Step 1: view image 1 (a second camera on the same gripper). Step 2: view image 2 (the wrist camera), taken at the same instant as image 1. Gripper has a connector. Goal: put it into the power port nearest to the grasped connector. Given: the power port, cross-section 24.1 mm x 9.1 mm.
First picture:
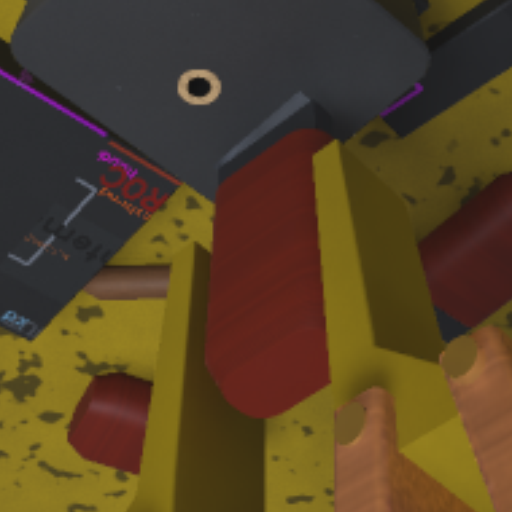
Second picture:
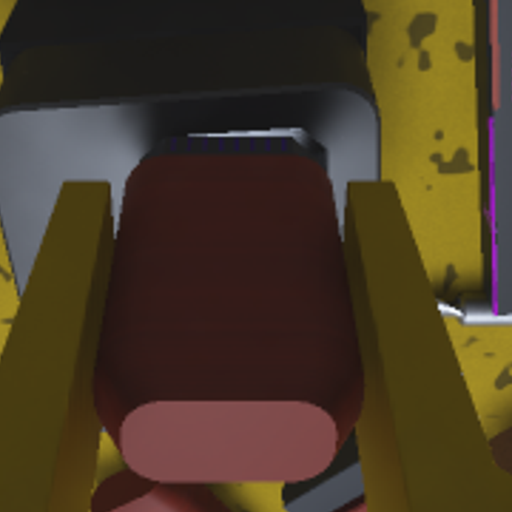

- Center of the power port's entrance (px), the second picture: [239, 161]
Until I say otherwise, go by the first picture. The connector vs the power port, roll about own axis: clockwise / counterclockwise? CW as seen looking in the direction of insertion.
Clockwise
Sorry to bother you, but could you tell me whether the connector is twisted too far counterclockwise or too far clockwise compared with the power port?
Clockwise
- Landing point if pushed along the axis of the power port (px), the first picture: [280, 140]
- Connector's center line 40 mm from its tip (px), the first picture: [286, 320]
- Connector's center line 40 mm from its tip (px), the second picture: [228, 371]
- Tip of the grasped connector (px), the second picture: [228, 164]
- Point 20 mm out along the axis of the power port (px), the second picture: [241, 247]
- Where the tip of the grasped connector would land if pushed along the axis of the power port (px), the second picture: [228, 157]
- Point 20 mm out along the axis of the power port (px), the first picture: [273, 217]
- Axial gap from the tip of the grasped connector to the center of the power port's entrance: 1.9 mm
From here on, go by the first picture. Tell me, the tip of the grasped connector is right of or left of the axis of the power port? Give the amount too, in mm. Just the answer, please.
Right, 1.6 mm
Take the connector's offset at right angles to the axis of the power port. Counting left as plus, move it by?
1.6 mm
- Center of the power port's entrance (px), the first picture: [272, 142]
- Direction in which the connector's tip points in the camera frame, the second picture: [0.00, -0.55, 0.84]
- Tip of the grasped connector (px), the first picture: [280, 147]
